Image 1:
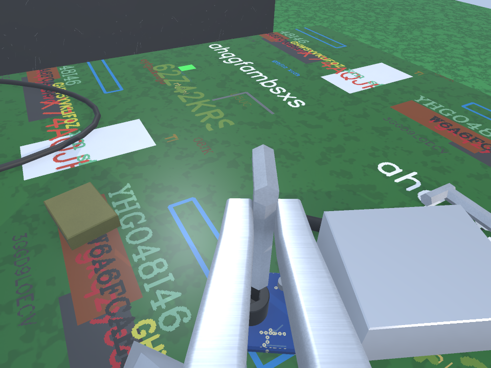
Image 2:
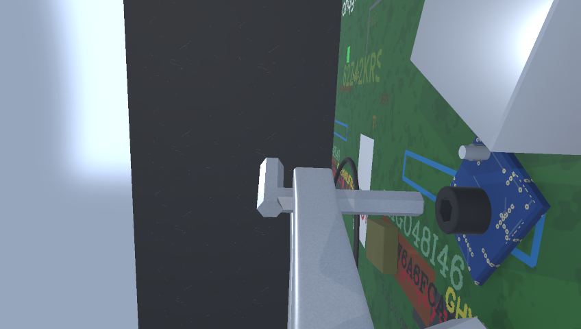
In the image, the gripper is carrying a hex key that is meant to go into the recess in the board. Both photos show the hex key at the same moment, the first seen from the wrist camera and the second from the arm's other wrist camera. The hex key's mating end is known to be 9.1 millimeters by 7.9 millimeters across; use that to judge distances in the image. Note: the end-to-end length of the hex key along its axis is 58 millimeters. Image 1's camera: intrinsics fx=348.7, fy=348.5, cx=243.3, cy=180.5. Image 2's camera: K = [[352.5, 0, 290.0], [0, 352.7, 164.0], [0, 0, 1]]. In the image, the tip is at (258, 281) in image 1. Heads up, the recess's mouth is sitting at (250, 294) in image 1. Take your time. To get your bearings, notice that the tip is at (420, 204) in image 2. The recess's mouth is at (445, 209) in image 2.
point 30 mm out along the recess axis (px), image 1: (252, 251)
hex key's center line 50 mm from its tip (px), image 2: (280, 200)
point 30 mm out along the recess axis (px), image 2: (364, 207)
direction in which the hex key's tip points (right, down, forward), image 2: [1.00, 0.03, 0.04]
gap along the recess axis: 0.010 m
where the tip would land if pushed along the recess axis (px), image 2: (448, 205)
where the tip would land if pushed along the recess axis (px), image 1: (257, 295)
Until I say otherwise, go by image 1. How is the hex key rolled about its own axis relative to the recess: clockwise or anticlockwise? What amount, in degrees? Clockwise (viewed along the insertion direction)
anticlockwise, 4 degrees
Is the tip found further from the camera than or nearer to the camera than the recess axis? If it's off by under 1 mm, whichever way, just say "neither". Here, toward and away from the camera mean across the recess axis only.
neither
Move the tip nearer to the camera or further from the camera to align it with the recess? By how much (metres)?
0.000 m
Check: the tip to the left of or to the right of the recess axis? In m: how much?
right, 0.003 m
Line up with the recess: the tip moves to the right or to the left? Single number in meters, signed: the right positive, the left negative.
-0.003
